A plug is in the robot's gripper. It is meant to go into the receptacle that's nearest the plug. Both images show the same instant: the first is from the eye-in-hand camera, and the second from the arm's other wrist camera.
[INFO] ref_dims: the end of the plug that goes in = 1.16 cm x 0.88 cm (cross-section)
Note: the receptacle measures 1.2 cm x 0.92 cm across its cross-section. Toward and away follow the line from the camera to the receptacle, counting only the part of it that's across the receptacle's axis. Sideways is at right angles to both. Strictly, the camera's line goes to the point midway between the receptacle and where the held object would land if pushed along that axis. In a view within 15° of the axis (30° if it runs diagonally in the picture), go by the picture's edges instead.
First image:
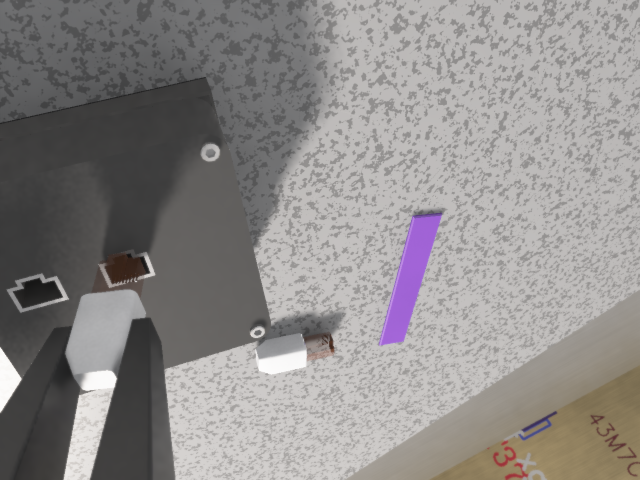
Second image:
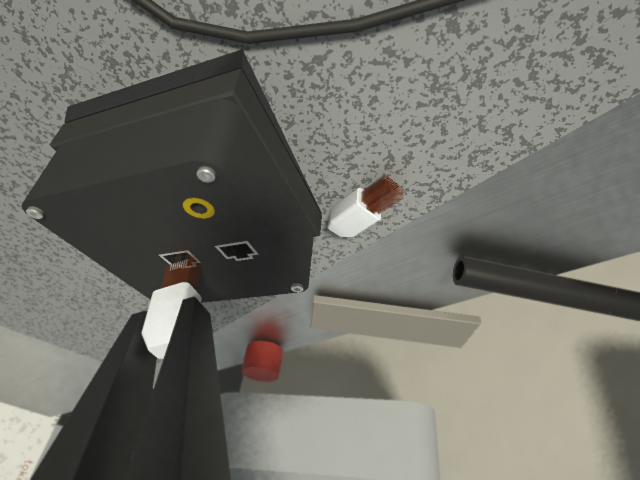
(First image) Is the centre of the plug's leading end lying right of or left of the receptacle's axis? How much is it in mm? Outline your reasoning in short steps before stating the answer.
Tip at [123, 265], receptacle at [127, 269]
Gap along the axis ≈ 1.7 mm
Pushed straight in, it lands at [123, 262]
Its miss has a component of 4.5 px left
Scale that way ≈ 3.47 px/mm
Offset = 4.5 / 3.47 = 1.3 mm
Final answer: 1.3 mm left
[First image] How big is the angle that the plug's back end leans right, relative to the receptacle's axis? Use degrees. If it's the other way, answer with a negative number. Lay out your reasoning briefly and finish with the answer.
Tip at [123, 265]
30 mm back along its center line: [104, 349]
If it were straight, that would be at [124, 333]
The difference has a component of 20.5 px left
At about 4.12 px/mm, that's 20.5 / 4.12 = 5.0 mm
Its back end leans asin(5.0 / 30) = 10° that way, so its tip points right
Final answer: -10
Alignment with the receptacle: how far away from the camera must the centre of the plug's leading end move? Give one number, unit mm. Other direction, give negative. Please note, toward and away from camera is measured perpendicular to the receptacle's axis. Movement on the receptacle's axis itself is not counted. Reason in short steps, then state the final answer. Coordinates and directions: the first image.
The first image: tip at [123, 265], receptacle at [127, 269]
The second image: tip at [184, 266], receptacle at [179, 258]
Let g be the gap along the axis, d the offset away from the first image's camera, and s the offset to the right in the first image
s ≈ -1.3 mm
In the first image it looks -1.3 mm out along the axis: 0.59 g + 0.81 d = -1.3
In the second image it looks 2.5 mm out along the axis: 0.88 g - 0.43 d + 0.22 s = 2.5
Solving: g = 1.8 mm, d = -2.9 mm
Final answer: 2.9
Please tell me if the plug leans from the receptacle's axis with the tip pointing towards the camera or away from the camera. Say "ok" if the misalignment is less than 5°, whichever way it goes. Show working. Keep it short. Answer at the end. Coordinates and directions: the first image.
Tip at [123, 265]
30 mm back along its center line: [104, 349]
If it were straight, that would be at [124, 333]
The difference has a component of 16.4 px away from the camera
At about 2.88 px/mm, that's 16.4 / 2.88 = 5.7 mm
Its back end leans asin(5.7 / 30) = 11° that way, so its tip points towards the camera
Final answer: towards
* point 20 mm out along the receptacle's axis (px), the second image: [165, 303]
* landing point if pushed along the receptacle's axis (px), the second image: [185, 262]
